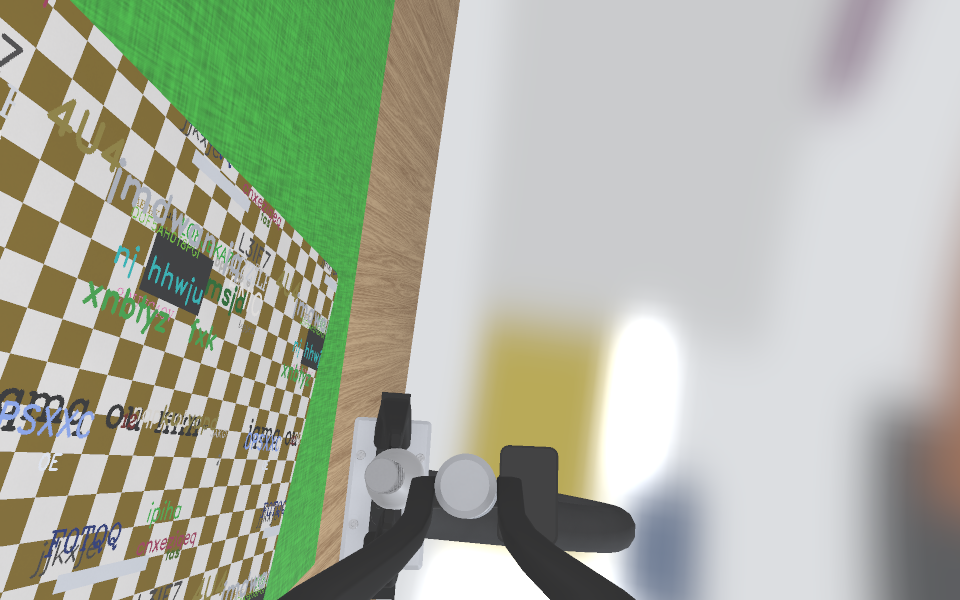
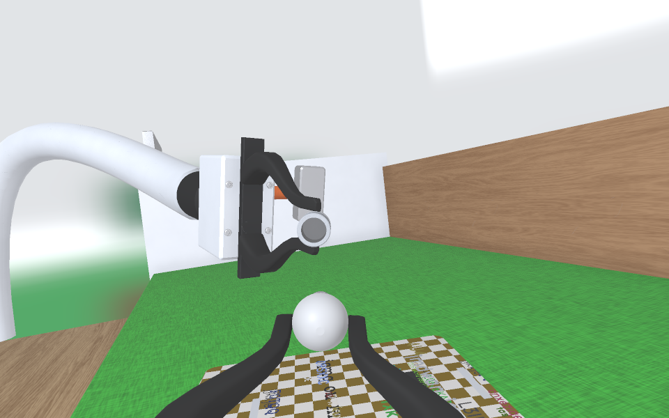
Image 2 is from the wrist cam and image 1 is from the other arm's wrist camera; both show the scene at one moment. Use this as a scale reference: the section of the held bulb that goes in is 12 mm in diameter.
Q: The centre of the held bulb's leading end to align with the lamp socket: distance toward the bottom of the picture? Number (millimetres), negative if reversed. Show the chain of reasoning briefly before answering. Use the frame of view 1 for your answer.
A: Leading end at (380, 475), lamp socket at (470, 489)
Gap along the axis ≈ 16.5 mm
Pushed straight in, it lands at (369, 471)
Its miss has a component of 18.7 px toward the top of the picture
Scale that way ≈ 3.36 px/mm
Offset = 18.7 / 3.36 = 5.6 mm
Final answer: 5.6

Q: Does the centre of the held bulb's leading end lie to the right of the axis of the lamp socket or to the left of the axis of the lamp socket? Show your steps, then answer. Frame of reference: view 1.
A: Leading end at (380, 475), lamp socket at (470, 489)
Gap along the axis ≈ 16.5 mm
Pushed straight in, it lands at (369, 471)
Its miss has a component of 101.7 px left
Scale that way ≈ 3.19 px/mm
Offset = 101.7 / 3.19 = 31.9 mm
Final answer: left
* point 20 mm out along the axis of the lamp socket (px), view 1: (475, 492)
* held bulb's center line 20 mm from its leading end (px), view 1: (392, 477)
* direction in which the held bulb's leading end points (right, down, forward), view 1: [-0.06, -0.34, -0.94]
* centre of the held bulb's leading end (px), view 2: (320, 303)
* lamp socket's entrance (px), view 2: (313, 230)
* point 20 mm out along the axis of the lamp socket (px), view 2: (311, 234)
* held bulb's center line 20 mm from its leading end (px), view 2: (320, 316)
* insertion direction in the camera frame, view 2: [0.00, -0.05, 1.00]
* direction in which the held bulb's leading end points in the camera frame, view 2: [-0.02, -0.05, 1.00]
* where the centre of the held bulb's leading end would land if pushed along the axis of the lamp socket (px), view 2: (321, 294)
